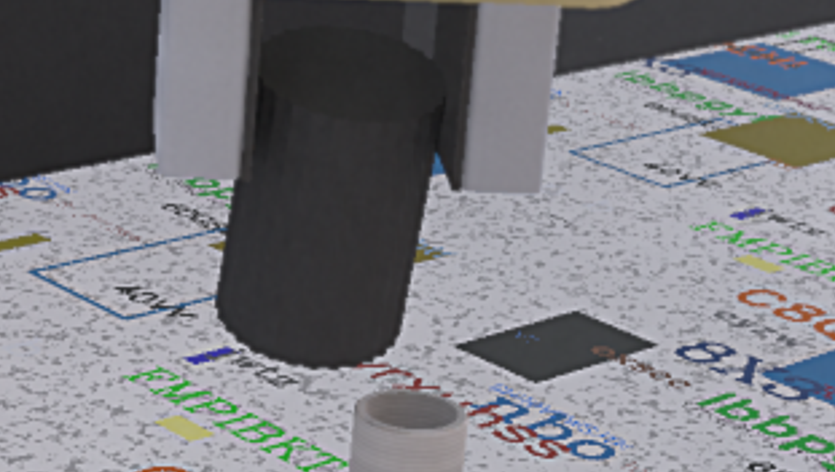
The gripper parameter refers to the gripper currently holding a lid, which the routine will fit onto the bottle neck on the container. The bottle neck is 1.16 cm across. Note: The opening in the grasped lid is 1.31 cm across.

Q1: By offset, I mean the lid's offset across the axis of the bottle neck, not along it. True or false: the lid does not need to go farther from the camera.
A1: False
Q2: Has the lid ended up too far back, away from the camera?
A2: No
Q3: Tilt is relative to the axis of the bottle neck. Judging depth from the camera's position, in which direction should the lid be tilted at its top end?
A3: Away from the camera's position
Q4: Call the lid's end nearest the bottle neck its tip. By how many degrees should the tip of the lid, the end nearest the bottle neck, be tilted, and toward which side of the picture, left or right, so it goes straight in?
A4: 5° to the right
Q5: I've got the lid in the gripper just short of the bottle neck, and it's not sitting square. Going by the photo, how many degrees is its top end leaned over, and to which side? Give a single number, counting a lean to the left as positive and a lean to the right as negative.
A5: -5°
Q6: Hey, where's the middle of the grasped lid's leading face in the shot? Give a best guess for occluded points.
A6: x=308, y=314
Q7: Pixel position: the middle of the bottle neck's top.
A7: x=411, y=410
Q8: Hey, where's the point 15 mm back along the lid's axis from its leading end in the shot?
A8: x=330, y=187
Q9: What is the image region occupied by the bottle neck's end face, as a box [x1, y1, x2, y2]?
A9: [354, 388, 468, 433]
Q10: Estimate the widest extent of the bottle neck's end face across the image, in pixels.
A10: 114
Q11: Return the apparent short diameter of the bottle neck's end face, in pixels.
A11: 44
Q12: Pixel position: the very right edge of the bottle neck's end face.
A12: x=468, y=415
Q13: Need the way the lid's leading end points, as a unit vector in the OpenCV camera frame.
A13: [-0.15, 0.87, 0.47]
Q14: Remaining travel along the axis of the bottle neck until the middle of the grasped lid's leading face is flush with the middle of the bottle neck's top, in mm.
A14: 10 mm
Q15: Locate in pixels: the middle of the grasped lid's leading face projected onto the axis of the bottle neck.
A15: x=420, y=317
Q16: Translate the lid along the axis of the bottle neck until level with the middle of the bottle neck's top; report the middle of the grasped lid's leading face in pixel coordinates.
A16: x=300, y=407
